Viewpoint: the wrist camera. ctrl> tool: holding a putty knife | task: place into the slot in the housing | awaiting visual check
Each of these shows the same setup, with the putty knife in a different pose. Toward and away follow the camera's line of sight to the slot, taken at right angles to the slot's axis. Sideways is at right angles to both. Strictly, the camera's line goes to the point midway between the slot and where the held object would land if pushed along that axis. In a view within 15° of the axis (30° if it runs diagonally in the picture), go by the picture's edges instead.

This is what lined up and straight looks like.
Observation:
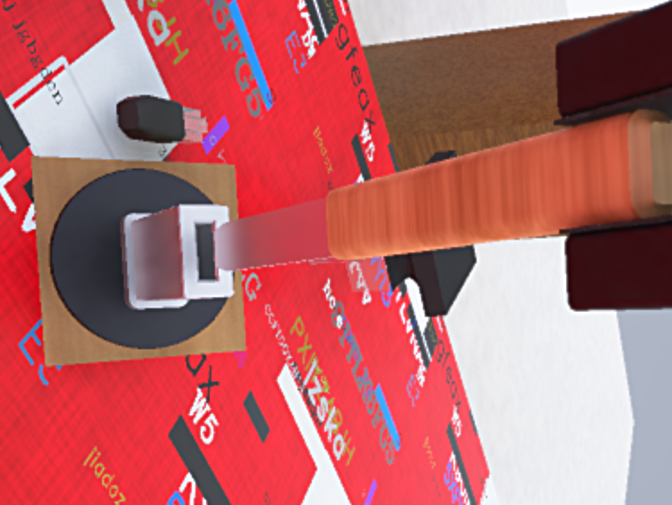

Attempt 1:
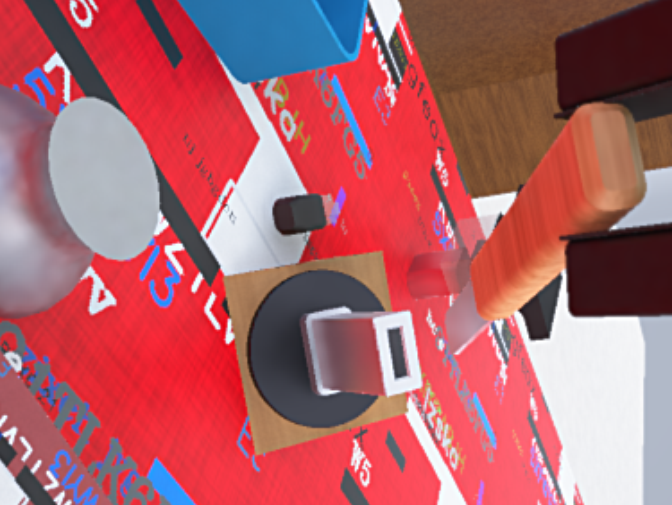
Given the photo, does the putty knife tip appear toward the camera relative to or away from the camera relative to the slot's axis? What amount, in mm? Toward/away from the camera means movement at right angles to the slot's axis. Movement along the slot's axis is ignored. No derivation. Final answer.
away, 0.5 mm
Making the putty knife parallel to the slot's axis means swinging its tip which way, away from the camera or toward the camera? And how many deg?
toward, 26°
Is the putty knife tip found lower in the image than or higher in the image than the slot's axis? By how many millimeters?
higher, 5.2 mm
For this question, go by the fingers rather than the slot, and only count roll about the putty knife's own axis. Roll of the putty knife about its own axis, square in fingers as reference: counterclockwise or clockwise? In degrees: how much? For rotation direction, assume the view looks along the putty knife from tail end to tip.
counterclockwise, 5°
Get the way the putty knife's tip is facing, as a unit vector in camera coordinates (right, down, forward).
[-0.18, 0.16, 0.97]
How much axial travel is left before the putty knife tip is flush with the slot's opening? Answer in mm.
27.2 mm

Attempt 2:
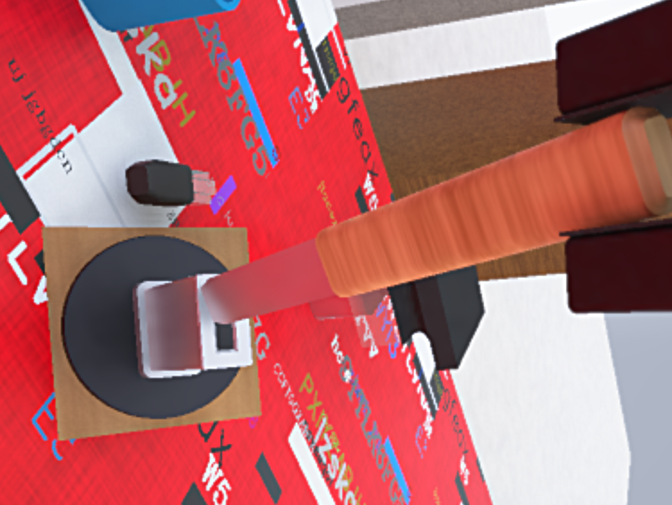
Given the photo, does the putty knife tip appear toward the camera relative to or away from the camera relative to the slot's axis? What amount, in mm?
toward, 3.8 mm
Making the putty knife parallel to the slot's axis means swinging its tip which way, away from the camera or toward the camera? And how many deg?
away, 1°
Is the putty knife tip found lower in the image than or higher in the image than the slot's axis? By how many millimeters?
higher, 4.9 mm
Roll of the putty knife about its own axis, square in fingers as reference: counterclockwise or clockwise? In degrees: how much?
counterclockwise, 16°
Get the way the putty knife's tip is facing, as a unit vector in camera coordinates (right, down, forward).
[-0.61, 0.10, 0.79]
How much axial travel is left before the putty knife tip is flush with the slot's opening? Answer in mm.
0.4 mm

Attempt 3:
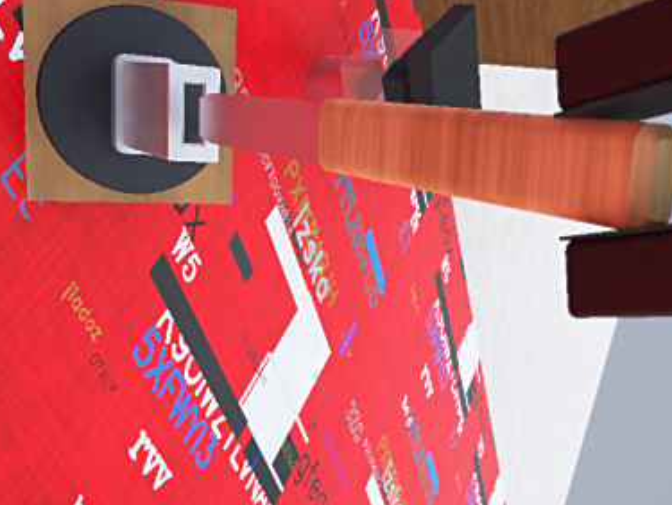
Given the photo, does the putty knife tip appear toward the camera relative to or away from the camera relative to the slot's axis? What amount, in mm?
toward, 0.8 mm
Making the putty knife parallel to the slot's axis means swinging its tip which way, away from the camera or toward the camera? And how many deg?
away, 2°
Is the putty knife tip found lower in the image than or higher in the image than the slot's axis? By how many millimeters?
lower, 0.3 mm
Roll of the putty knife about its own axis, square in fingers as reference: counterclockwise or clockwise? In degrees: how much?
0°
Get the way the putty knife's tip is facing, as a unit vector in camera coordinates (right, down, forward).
[-0.61, -0.22, 0.76]
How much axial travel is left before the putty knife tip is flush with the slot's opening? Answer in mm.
8.4 mm

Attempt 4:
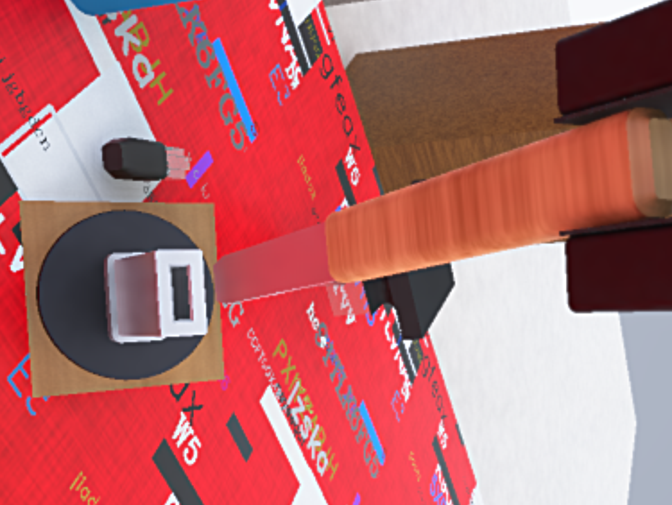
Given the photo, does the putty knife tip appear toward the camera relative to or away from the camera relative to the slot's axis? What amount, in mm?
toward, 0.2 mm
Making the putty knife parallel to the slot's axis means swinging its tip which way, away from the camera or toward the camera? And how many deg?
away, 1°
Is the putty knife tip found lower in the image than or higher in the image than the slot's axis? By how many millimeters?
higher, 1.7 mm
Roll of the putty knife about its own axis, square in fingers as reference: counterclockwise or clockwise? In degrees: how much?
0°
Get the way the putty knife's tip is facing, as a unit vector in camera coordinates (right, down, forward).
[-0.60, 0.06, 0.80]
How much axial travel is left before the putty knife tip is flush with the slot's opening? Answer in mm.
29.5 mm

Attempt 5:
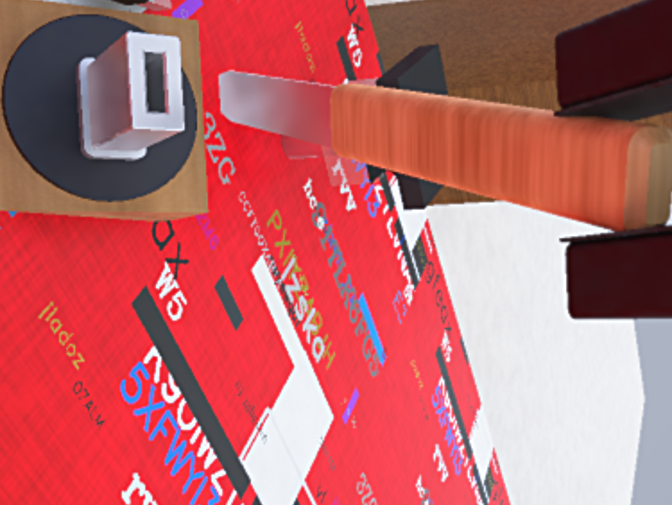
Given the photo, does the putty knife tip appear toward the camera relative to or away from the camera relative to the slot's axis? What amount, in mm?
away, 8.2 mm
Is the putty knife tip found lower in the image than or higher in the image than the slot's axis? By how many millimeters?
lower, 10.5 mm
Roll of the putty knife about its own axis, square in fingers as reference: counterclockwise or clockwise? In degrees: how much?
counterclockwise, 6°
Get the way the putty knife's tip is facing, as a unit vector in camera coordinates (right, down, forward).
[-0.58, -0.27, 0.77]
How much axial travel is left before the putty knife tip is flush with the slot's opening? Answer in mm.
13.5 mm

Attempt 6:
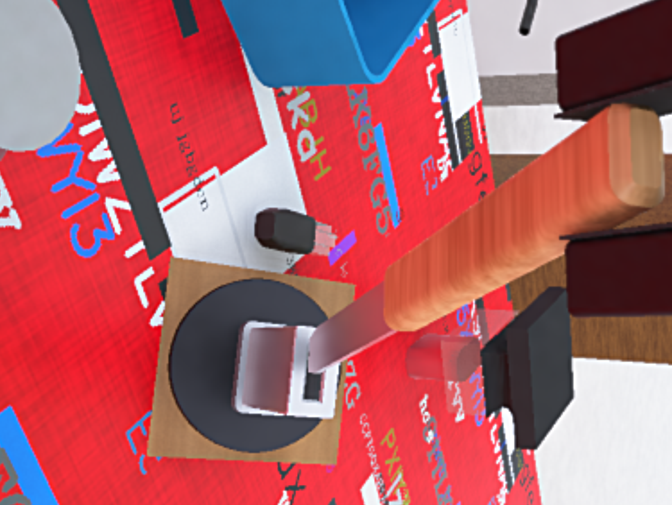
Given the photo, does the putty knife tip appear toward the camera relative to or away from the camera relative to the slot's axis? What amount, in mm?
toward, 2.5 mm
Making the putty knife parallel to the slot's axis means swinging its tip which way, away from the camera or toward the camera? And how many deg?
toward, 5°
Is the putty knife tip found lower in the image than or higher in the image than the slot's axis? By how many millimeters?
higher, 4.7 mm
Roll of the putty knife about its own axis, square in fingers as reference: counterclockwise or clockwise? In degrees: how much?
clockwise, 9°
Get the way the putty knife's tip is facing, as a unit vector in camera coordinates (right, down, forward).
[-0.44, 0.19, 0.88]
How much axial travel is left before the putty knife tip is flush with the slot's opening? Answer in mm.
1.7 mm

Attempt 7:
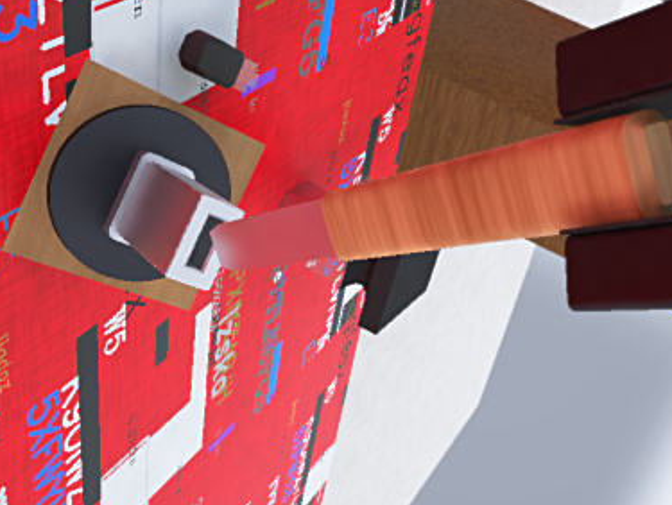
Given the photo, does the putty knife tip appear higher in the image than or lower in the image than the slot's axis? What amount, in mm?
higher, 2.7 mm
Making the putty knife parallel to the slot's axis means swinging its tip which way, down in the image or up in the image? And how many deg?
up, 20°
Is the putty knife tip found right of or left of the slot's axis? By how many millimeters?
left, 1.8 mm
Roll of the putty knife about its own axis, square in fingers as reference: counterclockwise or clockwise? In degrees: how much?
counterclockwise, 16°
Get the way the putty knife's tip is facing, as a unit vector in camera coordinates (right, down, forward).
[-0.60, 0.00, 0.80]
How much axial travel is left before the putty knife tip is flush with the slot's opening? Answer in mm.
13.0 mm
